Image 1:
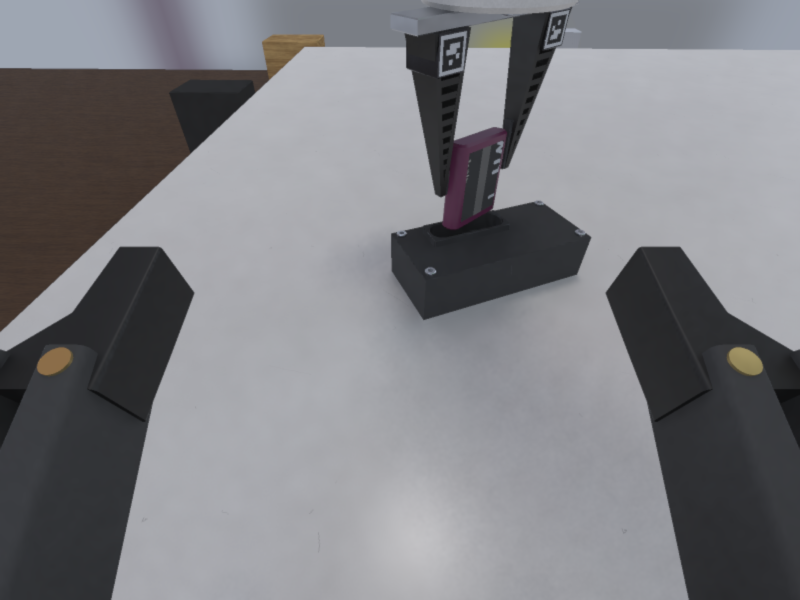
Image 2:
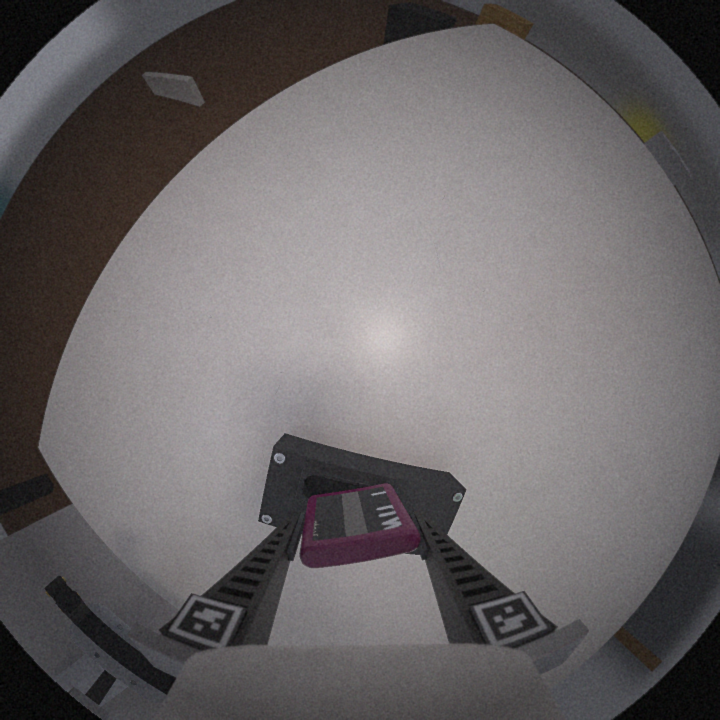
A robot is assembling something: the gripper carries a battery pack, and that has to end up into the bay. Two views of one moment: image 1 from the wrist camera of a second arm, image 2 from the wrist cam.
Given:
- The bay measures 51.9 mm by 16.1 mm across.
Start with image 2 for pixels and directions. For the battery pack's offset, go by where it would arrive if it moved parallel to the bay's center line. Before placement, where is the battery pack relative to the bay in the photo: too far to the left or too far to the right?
It's too far to the right.
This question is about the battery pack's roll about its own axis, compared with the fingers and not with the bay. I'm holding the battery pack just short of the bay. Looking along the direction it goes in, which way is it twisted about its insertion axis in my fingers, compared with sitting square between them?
Counterclockwise
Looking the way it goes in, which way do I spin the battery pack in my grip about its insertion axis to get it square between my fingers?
Clockwise
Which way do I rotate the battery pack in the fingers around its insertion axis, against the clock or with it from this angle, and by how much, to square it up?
With the clock, 8°
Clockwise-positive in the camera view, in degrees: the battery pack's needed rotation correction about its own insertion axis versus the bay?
24°
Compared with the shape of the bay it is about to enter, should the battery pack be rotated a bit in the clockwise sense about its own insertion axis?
Yes
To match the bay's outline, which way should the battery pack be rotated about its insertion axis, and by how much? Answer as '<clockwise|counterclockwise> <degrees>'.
clockwise 24
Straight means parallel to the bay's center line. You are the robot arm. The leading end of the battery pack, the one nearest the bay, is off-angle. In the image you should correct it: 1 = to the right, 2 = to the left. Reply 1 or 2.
1
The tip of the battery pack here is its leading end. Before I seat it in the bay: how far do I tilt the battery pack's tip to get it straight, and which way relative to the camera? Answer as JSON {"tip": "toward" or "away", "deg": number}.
{"tip": "toward", "deg": 2}
